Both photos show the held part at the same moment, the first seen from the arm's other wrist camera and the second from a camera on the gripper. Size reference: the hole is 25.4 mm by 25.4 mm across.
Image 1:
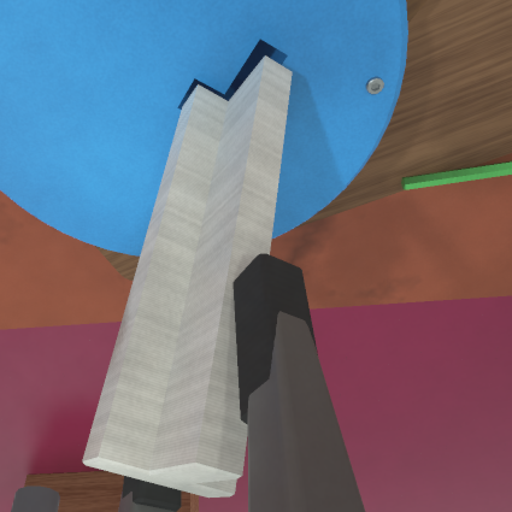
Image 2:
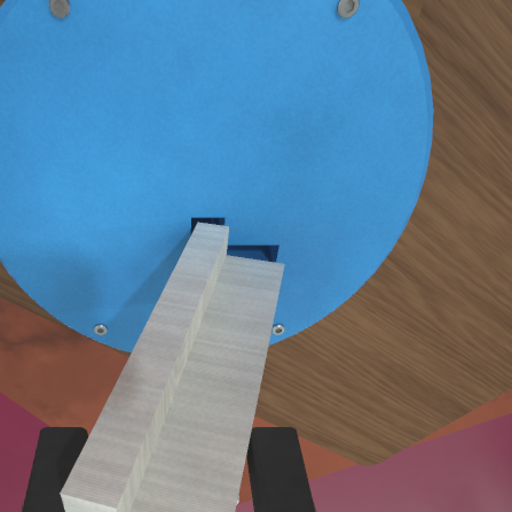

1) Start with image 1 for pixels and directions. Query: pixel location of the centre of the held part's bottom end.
(249, 97)

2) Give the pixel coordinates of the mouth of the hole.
(245, 90)

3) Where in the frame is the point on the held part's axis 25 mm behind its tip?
(235, 173)

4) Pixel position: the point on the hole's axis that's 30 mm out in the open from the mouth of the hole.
(253, 158)

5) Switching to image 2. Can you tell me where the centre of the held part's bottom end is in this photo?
(238, 267)

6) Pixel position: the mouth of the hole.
(233, 257)

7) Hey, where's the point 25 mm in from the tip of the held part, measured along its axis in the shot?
(221, 320)

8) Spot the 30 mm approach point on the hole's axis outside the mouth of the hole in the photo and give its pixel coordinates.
(245, 325)

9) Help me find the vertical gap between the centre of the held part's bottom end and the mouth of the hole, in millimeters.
5.0

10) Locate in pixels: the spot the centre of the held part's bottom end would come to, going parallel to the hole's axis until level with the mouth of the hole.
(236, 258)

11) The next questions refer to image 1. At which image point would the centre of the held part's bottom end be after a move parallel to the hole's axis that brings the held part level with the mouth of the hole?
(248, 87)

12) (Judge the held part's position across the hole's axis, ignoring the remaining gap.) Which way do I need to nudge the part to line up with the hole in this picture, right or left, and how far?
Left, 0.8 mm

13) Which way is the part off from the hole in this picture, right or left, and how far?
Right, 0.8 mm

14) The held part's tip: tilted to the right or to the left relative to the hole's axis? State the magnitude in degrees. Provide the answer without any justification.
12° right

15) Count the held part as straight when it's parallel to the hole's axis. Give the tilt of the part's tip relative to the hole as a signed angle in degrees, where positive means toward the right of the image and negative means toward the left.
+12°

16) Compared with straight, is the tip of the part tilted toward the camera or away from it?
The tip is tilted 11° toward the camera.

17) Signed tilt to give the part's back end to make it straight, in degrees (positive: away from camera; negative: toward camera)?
-11°

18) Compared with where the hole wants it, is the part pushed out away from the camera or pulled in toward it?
Pulled in

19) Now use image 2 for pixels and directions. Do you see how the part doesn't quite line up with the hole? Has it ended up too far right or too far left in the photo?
It's ended up too far right.

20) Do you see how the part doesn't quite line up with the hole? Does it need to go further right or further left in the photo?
It needs to go further left.
